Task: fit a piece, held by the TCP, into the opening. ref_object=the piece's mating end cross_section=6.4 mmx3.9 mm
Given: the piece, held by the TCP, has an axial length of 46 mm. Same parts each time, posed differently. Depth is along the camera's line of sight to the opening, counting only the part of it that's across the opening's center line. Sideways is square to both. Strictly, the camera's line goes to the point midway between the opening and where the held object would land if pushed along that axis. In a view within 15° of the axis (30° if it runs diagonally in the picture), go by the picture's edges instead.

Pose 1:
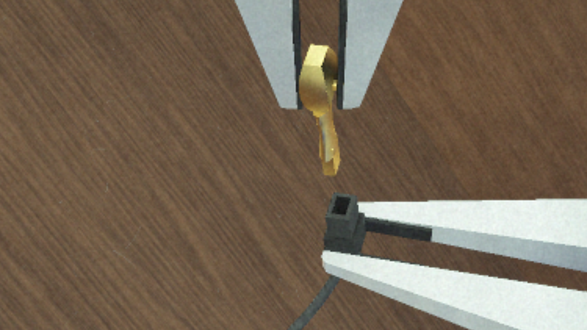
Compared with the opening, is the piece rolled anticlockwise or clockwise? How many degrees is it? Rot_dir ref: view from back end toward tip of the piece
1° anticlockwise

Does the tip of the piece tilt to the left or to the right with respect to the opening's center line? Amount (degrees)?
0°

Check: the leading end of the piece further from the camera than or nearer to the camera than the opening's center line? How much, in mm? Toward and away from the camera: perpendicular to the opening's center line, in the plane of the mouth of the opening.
3.9 mm further
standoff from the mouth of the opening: 14.5 mm

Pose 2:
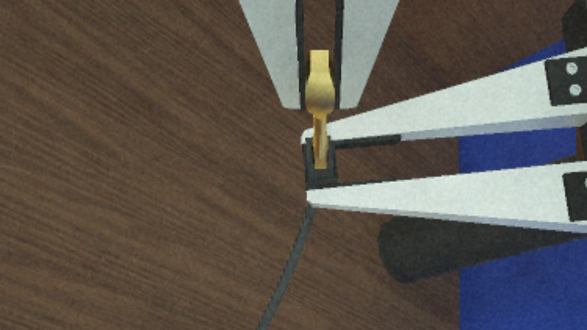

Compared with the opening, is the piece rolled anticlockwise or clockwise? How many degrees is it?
5° clockwise

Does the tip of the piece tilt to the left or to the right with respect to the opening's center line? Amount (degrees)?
2° left

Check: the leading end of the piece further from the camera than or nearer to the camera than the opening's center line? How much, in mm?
3.3 mm nearer
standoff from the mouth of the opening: 1.0 mm

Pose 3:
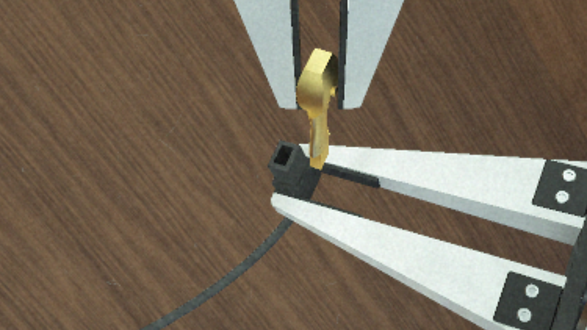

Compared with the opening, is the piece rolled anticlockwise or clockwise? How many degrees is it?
2° anticlockwise

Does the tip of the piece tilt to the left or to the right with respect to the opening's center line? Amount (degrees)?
14° left

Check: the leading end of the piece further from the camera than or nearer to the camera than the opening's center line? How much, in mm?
15.3 mm nearer
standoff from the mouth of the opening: 9.9 mm

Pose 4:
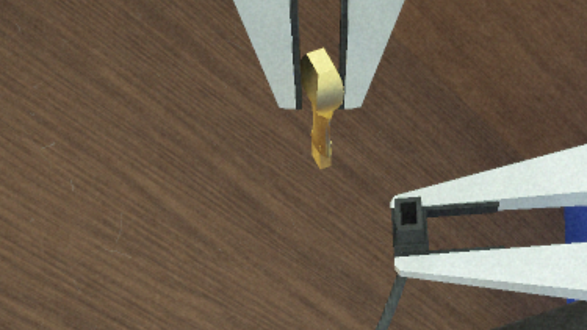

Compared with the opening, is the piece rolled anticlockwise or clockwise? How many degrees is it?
23° anticlockwise

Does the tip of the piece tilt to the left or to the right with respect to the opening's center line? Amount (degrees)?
10° left

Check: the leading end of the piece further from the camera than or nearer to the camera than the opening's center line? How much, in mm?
24.2 mm further
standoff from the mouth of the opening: 0.6 mm

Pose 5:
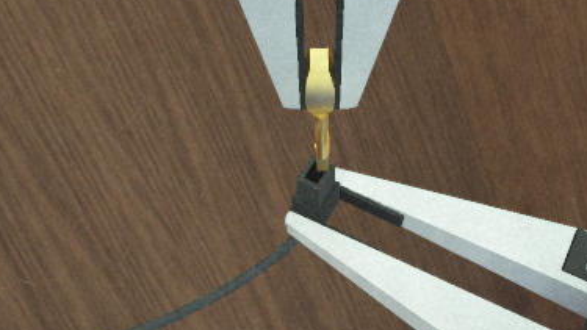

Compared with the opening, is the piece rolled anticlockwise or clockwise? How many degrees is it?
28° anticlockwise

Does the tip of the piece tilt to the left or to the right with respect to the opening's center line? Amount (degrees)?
2° right

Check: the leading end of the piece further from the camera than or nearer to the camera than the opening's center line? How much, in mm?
3.0 mm further
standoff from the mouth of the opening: 0.4 mm

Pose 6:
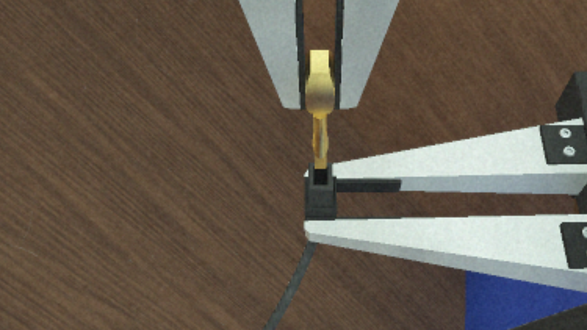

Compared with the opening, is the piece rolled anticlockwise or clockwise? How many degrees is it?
0°

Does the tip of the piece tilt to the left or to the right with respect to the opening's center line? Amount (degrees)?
0°

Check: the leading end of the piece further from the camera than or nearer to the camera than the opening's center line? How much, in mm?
0.0 mm
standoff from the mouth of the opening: 8.6 mm
